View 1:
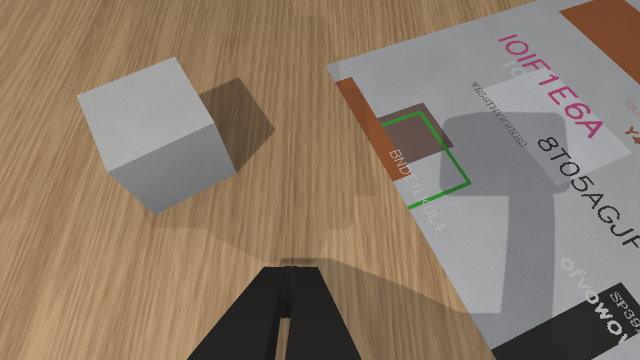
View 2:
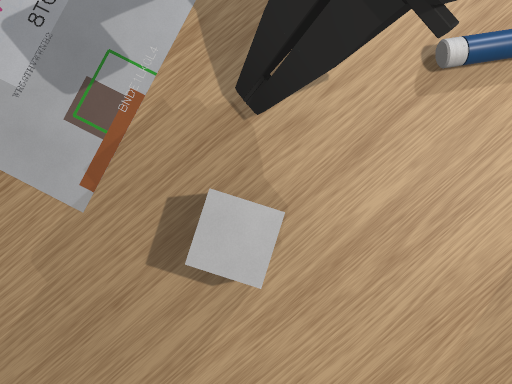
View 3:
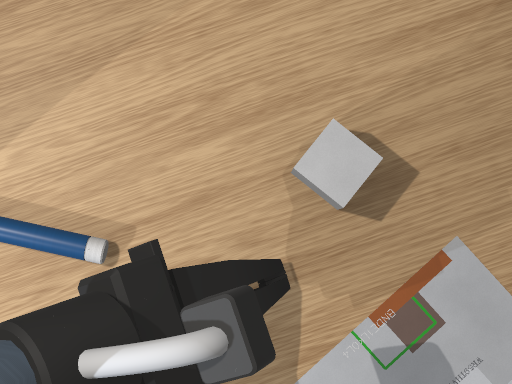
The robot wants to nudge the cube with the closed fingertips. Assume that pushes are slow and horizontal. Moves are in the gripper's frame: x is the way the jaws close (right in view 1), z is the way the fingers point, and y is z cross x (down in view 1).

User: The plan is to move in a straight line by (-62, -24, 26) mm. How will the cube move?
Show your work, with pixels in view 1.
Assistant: The push goes from (291, 274) to (151, 189).
In view 1, it goes mostly left.
The center of mass is at (164, 138). Projected to the push's height, it's at (174, 153).
The push's line passes below the center of mass.
Pushing left, below the center of mass, turns it clockwise.
Answer: It slides, and turns clockwise by about 25° (seen from above).

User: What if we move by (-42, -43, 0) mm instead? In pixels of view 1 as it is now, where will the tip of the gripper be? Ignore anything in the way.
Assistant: (164, 166)

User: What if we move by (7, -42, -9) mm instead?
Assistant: (310, 177)
